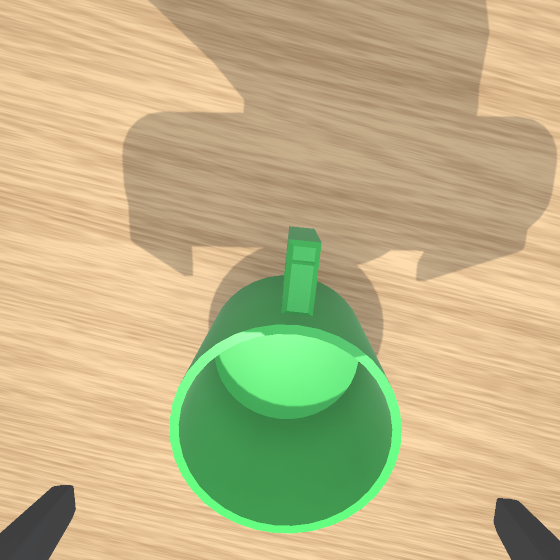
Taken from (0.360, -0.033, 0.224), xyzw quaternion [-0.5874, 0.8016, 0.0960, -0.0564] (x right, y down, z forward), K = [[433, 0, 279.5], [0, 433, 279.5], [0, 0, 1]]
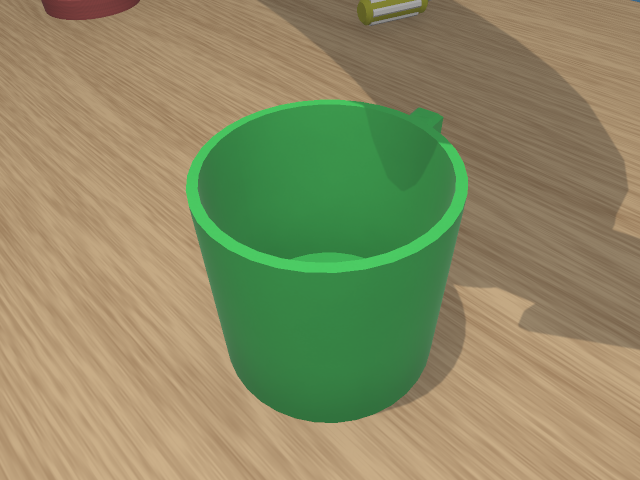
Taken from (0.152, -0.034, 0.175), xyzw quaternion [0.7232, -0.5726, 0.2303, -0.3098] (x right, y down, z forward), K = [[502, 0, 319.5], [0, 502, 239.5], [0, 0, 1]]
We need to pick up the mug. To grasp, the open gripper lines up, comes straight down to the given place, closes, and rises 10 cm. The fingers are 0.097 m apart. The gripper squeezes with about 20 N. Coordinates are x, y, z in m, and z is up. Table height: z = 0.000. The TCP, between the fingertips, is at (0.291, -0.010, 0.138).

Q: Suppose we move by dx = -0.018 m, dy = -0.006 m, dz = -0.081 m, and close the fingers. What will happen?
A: A finger hits the mug on the way in.

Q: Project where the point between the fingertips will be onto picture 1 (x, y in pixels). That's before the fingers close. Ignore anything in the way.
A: (312, 396)
